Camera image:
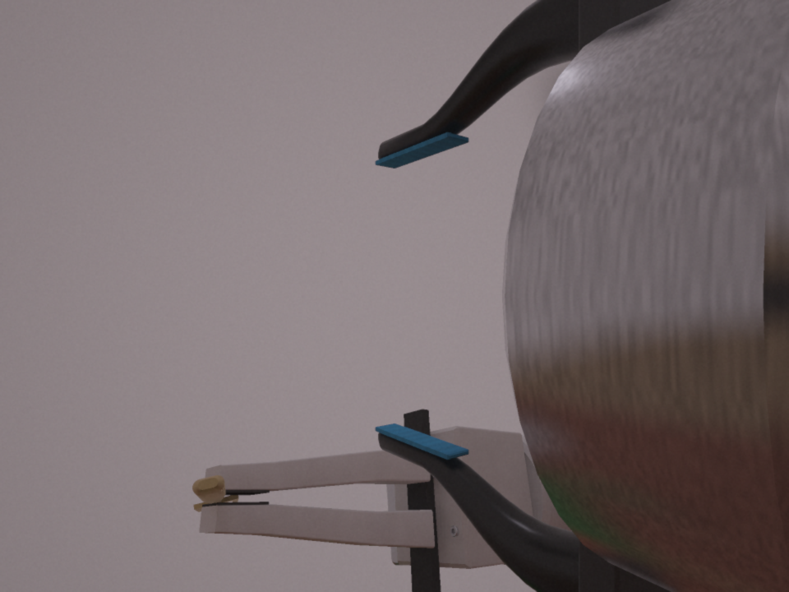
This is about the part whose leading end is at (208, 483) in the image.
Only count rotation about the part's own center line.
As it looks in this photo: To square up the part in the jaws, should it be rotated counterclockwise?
No
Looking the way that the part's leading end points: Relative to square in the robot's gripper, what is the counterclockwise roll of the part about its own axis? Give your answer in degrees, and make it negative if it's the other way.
-12
